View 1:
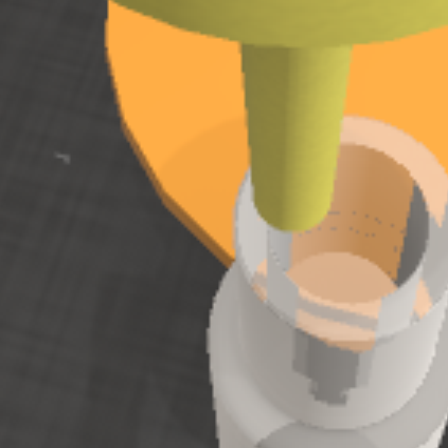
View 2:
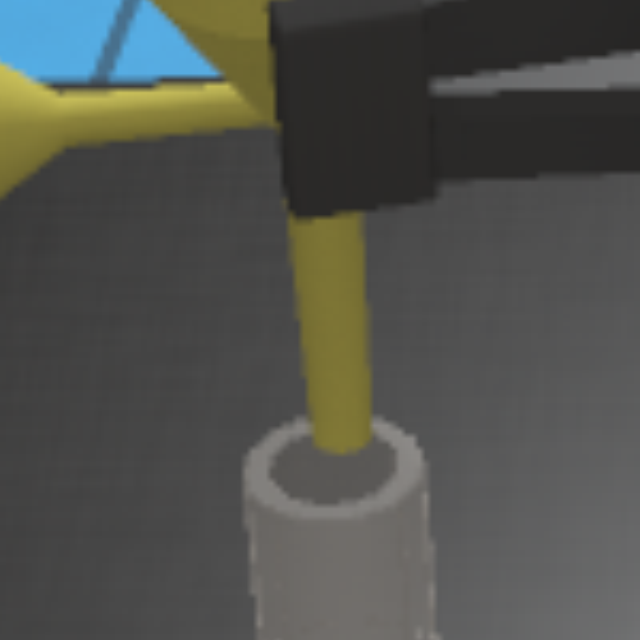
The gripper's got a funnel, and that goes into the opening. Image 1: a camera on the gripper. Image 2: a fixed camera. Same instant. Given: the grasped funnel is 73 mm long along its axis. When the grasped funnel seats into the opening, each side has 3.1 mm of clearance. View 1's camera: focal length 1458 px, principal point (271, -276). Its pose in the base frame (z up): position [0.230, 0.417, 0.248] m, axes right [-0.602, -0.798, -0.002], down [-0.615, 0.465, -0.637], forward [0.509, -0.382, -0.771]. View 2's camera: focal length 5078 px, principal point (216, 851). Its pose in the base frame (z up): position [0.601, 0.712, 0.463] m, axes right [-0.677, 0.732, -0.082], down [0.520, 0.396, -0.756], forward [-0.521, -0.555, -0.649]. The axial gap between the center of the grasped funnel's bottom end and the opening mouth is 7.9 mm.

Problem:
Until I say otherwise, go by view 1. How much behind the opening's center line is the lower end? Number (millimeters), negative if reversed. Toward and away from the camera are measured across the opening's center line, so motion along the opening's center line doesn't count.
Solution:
-1.0
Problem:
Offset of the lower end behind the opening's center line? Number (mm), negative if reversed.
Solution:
-1.0
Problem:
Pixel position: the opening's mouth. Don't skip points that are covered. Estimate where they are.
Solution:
(348, 220)
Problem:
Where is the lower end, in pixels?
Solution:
(292, 193)
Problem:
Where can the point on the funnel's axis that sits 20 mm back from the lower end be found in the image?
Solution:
(294, 91)
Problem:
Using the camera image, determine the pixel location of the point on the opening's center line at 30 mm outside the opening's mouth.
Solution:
(363, 72)
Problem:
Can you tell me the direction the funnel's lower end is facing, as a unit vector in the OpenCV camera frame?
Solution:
[0.00, 0.64, 0.77]
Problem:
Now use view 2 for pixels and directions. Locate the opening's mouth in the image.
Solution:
(333, 466)
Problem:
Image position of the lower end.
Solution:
(342, 434)
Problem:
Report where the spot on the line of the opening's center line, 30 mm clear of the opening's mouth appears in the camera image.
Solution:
(315, 247)
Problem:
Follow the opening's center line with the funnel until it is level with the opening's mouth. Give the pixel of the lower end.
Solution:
(347, 491)
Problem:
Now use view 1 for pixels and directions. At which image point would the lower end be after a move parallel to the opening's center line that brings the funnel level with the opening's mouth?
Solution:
(291, 226)
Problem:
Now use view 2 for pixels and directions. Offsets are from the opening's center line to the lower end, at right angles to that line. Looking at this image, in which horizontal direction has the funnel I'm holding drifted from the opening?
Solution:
To the right.
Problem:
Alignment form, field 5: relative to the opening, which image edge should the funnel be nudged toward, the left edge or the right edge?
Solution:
Left edge
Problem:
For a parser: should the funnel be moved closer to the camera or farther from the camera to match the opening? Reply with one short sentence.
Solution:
It should be moved farther from the camera.
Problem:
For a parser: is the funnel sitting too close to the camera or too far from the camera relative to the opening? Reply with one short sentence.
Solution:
It is too close to the camera.
